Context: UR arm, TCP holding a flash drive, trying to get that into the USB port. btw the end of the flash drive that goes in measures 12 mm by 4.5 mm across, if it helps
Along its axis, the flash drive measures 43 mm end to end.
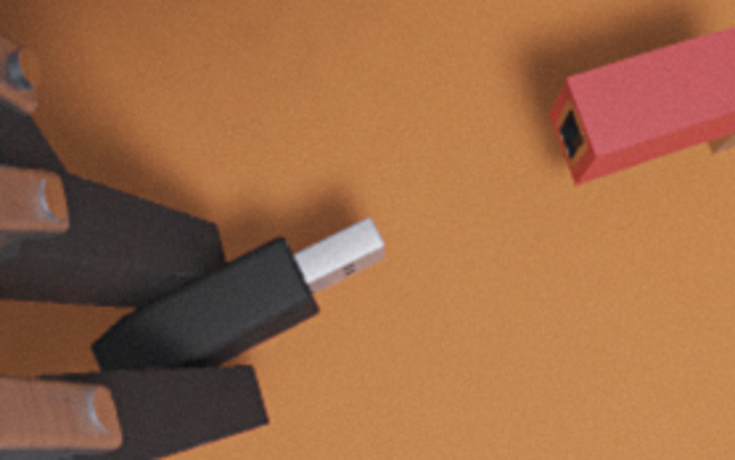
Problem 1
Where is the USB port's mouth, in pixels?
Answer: (571, 134)
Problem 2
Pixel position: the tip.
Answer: (378, 237)
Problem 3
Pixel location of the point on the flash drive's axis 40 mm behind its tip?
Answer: (130, 364)
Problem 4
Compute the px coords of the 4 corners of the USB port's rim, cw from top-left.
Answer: (571, 106), (584, 140), (571, 161), (559, 129)
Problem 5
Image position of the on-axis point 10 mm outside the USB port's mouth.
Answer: (506, 156)
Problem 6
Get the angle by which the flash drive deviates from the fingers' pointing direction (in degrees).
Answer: 74 degrees
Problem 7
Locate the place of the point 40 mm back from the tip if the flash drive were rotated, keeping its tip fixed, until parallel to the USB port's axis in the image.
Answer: (118, 334)
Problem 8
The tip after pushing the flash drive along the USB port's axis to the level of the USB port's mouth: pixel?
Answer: (577, 168)
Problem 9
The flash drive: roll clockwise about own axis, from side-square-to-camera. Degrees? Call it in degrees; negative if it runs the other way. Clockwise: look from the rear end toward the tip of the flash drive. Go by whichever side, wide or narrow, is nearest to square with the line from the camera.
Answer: -9
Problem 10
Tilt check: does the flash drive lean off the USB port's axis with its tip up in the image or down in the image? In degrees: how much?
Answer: Up, 6 degrees
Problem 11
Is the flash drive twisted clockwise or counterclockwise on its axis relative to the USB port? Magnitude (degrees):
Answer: 0 degrees
